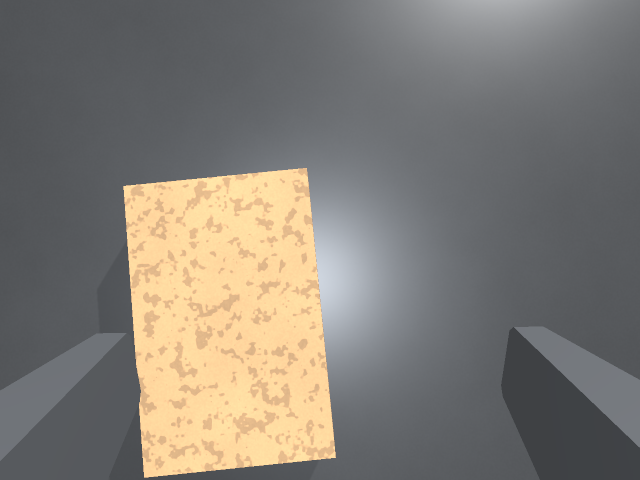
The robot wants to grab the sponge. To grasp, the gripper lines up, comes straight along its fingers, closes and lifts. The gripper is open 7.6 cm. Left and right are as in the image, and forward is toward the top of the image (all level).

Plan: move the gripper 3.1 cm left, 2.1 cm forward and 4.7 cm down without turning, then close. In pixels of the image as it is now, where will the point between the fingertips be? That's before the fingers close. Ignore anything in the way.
[221, 264]

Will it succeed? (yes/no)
no

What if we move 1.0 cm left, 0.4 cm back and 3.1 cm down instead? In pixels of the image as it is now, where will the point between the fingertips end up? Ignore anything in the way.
[282, 354]

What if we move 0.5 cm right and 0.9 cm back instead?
[343, 406]

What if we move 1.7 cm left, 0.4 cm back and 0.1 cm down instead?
[240, 377]

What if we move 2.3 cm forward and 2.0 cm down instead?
[320, 255]
